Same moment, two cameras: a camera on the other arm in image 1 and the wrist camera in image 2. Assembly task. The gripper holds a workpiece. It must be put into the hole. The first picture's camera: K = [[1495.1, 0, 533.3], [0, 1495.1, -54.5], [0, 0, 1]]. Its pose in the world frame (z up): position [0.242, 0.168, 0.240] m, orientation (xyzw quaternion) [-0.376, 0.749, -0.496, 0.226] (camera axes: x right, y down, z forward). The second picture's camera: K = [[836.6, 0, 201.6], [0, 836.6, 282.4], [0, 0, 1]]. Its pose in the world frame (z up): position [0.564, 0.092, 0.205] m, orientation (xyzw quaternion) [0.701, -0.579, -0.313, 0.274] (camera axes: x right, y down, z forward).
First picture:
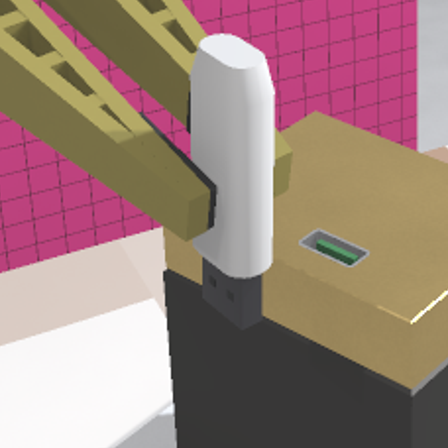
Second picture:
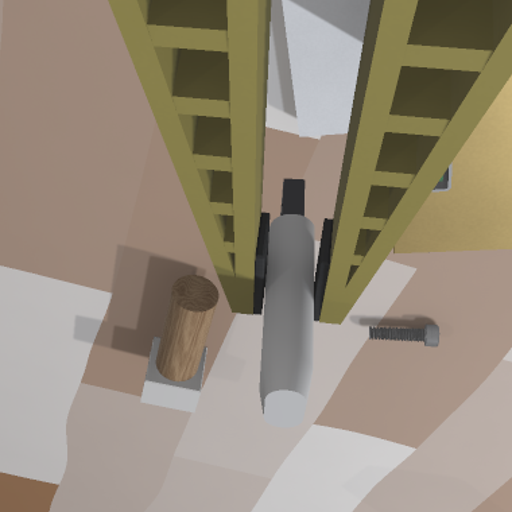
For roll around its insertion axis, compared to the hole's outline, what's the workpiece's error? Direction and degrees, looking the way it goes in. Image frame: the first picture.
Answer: Clockwise 10°
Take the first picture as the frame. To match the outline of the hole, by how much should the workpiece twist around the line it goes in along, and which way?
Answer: Anticlockwise, 10°.
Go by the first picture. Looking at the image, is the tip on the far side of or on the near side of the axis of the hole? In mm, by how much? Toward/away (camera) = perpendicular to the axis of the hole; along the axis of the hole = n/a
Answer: near side, 23 mm
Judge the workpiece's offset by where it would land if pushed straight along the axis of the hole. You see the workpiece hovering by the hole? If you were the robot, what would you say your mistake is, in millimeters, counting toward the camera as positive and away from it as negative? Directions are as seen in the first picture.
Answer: +23 mm
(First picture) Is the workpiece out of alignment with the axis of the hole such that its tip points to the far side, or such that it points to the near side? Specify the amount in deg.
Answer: far side, 1°
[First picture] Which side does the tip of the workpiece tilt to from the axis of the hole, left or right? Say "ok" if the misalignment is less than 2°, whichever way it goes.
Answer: left
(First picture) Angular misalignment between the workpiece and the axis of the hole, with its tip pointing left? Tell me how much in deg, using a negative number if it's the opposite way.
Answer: +3
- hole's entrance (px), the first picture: (333, 247)
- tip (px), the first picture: (232, 309)
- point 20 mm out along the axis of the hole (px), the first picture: (331, 160)
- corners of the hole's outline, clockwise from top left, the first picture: (300, 243), (317, 230), (368, 253), (350, 266)
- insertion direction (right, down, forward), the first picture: [-0.03, 0.91, 0.41]
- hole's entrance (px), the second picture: (435, 166)
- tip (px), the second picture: (292, 198)
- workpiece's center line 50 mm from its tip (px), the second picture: (284, 398)
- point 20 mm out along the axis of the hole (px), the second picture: (442, 234)
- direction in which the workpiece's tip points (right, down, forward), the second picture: [0.09, -0.78, 0.62]
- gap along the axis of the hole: 5 mm
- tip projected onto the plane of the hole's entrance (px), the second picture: (293, 182)
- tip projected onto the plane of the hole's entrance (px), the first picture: (233, 332)
